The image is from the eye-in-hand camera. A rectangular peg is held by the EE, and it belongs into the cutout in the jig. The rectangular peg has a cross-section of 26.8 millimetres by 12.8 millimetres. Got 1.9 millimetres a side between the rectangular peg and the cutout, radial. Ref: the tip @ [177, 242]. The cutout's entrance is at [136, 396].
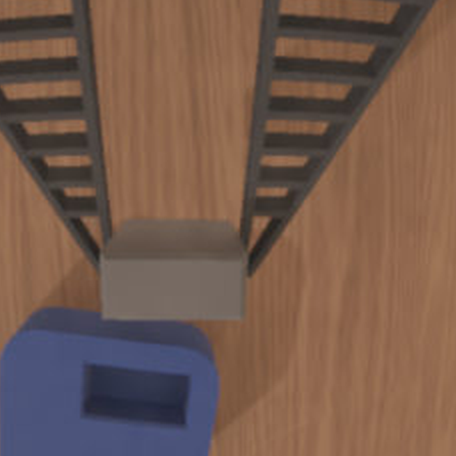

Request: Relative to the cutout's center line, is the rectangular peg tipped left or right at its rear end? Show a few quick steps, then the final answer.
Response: Tip at [177, 242]
30 mm back along its center line: [175, 268]
If it were straight, that would be at [180, 266]
The difference has a component of 4.5 px left
At about 4.8 px/mm, that's 4.5 / 4.8 = 0.9 mm
Its rear end leans asin(0.9 / 30) = 2° that way, so its tip points right
Final answer: Left
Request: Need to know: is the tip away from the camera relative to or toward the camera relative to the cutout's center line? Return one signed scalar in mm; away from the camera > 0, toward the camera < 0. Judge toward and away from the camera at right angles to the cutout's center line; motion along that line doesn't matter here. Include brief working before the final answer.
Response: Tip at [177, 242], cutout at [136, 396]
Gap along the axis ≈ 3.5 mm
Pushed straight in, it lands at [177, 240]
Its miss has a component of 159.5 px toward the camera
Scale that way ≈ 3.45 px/mm
Offset = 159.5 / 3.45 = 46.2 mm
Final answer: -46.2
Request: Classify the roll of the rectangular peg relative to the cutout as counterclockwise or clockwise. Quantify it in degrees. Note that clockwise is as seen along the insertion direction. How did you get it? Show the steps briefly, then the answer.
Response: Across its tip, its midline runs from [131, 242] to [224, 243]
Matched to the cutout, that would run from [131, 237] to [224, 248]
So it's rolled about 7° counterclockwise
Final answer: 7° counterclockwise
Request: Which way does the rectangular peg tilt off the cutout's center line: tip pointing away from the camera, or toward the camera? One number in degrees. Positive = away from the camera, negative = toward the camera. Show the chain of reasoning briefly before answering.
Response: If it were straight, the rectangular peg would be seen about 9° from end-on
It's seen about 10° from end-on
Its rear end leans 10 - 9 = 1° away from the camera, so its tip points toward the camera
Final answer: -1
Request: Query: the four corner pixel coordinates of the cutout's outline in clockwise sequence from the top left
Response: [86, 364], [192, 376], [185, 427], [82, 415]
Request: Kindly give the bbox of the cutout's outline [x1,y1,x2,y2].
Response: [82, 364, 192, 427]
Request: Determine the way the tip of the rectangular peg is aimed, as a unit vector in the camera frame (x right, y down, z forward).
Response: [0.02, -0.24, 0.97]
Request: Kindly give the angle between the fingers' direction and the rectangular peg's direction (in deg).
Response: 53
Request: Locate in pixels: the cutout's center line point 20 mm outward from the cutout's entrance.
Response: [132, 429]
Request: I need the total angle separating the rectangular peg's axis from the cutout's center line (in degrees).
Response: 2
